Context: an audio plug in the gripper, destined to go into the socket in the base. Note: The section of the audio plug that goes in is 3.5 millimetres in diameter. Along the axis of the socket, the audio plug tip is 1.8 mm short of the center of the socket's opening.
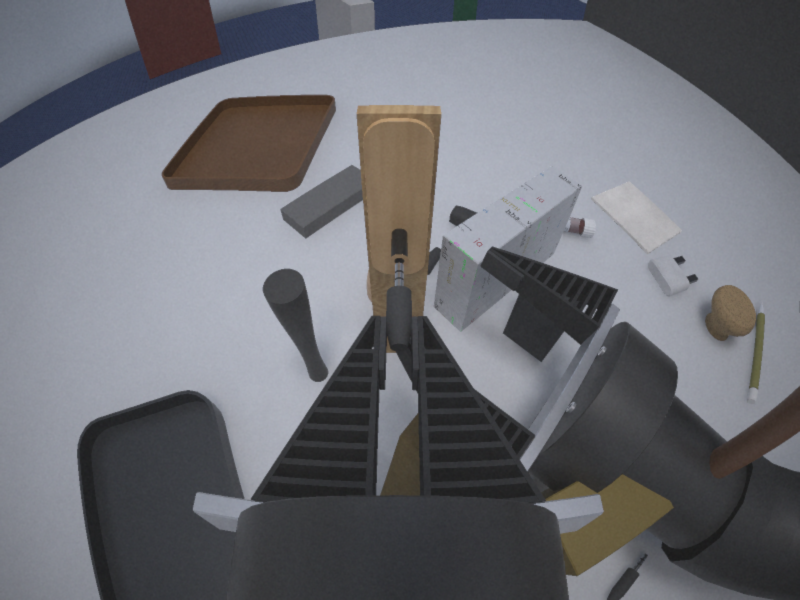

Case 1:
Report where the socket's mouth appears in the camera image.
(399, 260)

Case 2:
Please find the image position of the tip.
(399, 264)

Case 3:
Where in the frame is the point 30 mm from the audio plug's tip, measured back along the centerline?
(399, 329)

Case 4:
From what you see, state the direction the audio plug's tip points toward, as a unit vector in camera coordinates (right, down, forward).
[0.00, -0.82, 0.57]

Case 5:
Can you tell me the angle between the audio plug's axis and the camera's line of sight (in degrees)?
51 deg

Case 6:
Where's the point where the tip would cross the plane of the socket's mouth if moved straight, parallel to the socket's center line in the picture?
(399, 261)

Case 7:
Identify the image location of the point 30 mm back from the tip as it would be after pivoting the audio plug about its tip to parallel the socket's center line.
(398, 329)

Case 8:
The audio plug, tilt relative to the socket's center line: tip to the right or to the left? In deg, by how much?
0 deg

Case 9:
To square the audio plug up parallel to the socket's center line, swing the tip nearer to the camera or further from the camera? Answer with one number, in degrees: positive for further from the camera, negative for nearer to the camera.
0

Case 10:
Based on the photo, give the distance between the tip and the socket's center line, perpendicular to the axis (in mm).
0.1 mm
